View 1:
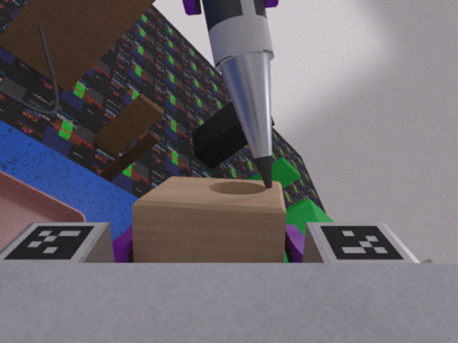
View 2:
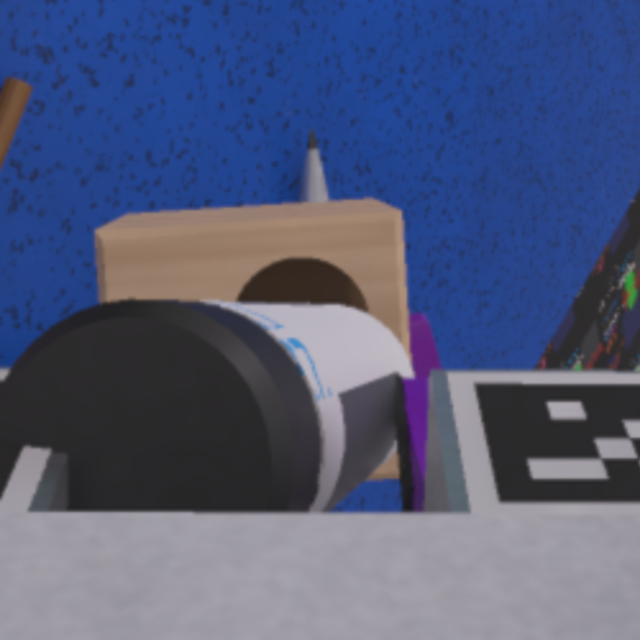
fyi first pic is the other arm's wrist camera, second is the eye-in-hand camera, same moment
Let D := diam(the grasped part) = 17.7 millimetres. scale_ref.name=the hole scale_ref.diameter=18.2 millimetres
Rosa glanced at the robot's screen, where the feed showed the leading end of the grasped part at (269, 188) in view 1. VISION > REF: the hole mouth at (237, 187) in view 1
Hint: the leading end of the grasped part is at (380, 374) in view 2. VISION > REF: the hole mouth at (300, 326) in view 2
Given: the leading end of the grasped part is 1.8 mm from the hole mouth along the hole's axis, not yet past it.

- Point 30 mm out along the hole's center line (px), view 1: (239, 89)
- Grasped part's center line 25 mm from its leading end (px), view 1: (252, 104)
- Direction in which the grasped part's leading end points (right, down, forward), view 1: [0.19, 0.98, -0.01]
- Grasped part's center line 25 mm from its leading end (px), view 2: (348, 385)
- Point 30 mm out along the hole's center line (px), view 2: (310, 367)
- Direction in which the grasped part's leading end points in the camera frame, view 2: [0.17, 0.08, 0.98]
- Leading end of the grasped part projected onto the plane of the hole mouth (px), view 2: (379, 371)
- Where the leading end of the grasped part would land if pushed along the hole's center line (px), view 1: (268, 194)
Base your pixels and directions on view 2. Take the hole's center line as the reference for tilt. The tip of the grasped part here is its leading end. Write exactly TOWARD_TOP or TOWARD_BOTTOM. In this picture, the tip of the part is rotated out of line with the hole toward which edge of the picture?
TOWARD_BOTTOM
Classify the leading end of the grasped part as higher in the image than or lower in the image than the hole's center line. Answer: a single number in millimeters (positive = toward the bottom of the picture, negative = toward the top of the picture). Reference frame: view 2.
+6.1
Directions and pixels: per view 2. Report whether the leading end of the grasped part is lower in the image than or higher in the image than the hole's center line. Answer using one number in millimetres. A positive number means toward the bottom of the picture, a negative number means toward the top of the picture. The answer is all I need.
+6.1
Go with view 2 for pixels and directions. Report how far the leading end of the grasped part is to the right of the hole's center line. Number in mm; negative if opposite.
+10.3
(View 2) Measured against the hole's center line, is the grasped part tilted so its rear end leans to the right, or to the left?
Left
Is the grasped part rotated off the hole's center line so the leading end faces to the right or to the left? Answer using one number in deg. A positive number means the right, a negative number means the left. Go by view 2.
+14
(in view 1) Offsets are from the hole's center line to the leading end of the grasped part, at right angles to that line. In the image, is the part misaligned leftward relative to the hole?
No
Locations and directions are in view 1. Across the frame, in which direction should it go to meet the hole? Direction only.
left
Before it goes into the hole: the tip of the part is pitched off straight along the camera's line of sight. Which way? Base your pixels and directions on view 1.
Toward the lens
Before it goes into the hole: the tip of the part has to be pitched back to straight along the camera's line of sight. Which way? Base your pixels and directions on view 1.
Away from the lens
